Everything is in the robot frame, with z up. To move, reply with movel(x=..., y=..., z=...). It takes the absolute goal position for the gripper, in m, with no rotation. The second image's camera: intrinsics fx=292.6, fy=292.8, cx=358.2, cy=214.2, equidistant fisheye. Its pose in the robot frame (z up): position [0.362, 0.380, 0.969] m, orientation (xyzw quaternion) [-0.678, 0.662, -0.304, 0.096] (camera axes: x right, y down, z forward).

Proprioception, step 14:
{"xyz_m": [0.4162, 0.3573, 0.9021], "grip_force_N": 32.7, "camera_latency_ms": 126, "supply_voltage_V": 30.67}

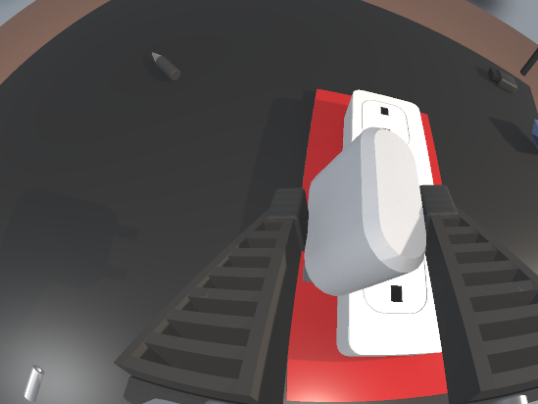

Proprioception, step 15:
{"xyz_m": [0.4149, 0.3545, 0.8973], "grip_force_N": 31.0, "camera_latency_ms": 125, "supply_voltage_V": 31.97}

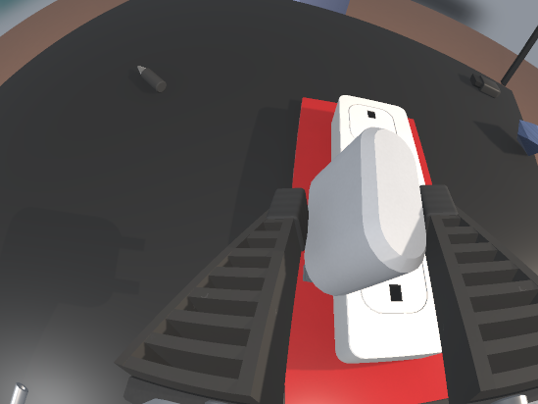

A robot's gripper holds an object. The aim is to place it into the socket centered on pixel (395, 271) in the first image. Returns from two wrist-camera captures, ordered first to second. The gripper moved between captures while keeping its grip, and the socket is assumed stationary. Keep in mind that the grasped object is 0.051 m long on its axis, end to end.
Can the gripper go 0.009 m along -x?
movel(x=0.4059, y=0.3545, z=0.8973)
